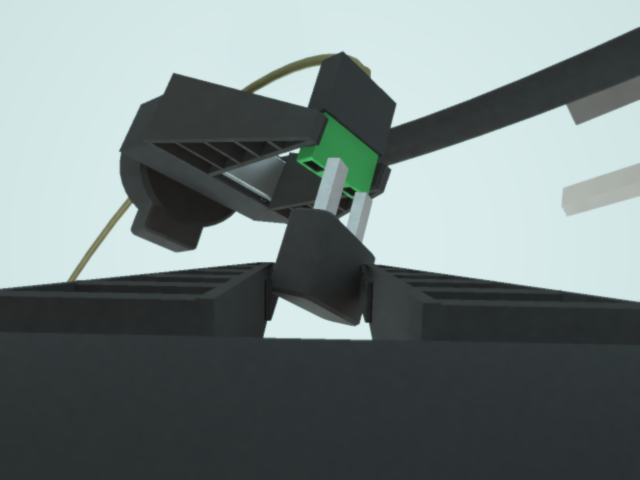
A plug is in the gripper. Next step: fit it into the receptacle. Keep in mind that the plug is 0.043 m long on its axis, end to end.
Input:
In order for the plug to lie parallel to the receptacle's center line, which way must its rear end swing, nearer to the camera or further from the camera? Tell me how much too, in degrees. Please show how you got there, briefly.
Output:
If it were straight, the plug would be seen about 66° from end-on
It's seen about 66° from end-on
Its rear end leans 66 - 66 = 0°
Answer: 0°
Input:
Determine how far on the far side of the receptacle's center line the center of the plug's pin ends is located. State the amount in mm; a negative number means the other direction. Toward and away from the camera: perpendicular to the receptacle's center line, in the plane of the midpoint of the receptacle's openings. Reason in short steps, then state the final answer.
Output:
Leading end at [352, 179], receptacle at [333, 179]
Gap along the axis ≈ 13.2 mm
Pushed straight in, it lands at [362, 143]
Its miss has a component of 42.3 px nearer to the camera
Scale that way ≈ 1.23 px/mm
Offset = 42.3 / 1.23 = 34.4 mm
Answer: -34.4
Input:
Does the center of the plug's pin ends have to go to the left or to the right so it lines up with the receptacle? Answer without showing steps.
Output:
Left
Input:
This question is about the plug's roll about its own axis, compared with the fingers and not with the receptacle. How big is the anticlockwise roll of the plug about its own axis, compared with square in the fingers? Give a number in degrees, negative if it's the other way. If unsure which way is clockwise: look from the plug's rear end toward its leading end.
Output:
27
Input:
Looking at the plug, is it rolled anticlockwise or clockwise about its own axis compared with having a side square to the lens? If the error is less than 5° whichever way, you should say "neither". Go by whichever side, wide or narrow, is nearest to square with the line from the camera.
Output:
Anticlockwise
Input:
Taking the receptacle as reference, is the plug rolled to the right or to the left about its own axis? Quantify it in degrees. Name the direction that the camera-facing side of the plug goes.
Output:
Right, 19°
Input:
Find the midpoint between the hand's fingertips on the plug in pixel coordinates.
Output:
[318, 280]
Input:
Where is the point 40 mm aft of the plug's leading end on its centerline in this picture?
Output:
[319, 302]
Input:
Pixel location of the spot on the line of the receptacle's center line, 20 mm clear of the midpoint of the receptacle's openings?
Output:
[320, 225]
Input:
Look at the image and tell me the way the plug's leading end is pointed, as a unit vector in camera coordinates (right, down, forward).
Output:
[0.26, -0.93, 0.26]
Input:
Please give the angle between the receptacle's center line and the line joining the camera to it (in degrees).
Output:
67°
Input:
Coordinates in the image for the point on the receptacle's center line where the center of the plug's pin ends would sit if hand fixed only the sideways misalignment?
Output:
[324, 209]
